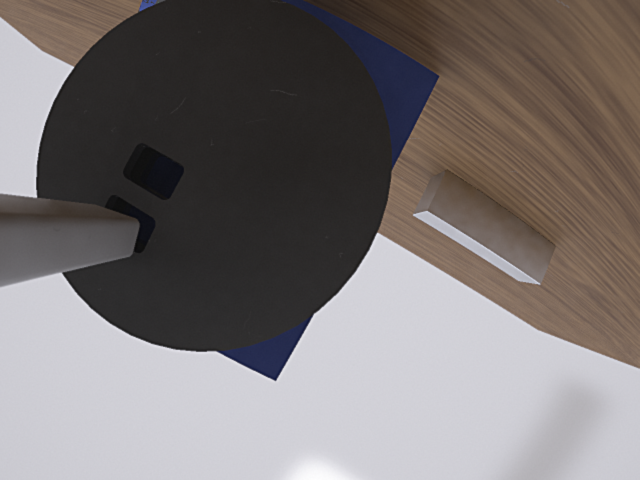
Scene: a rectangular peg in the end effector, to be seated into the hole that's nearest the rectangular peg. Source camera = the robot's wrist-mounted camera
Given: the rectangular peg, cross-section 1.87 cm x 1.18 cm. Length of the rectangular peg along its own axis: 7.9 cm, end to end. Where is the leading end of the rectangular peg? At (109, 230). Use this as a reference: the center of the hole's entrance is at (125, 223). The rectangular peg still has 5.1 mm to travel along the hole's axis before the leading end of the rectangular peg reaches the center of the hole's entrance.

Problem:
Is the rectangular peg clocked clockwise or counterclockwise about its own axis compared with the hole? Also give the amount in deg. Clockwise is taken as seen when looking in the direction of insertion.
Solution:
Counterclockwise, 12°

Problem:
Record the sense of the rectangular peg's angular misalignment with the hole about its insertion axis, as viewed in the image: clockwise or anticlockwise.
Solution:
anticlockwise

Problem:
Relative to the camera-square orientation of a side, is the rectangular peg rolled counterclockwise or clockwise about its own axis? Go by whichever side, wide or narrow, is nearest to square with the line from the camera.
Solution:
Clockwise

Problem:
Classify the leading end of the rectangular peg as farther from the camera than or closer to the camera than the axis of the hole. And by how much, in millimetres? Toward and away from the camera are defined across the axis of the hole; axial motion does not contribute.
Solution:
Farther, 3.1 mm

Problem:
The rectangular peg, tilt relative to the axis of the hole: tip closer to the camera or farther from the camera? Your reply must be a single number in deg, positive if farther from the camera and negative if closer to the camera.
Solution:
2

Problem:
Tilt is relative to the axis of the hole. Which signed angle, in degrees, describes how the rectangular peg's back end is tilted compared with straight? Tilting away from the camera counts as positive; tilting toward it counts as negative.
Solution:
-2°
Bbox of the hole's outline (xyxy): [95, 192, 158, 256]
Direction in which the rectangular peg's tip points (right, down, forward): [-0.15, -0.02, 0.99]
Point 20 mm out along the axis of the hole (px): (93, 222)
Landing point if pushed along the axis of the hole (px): (117, 230)
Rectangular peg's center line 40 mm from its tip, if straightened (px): (22, 230)
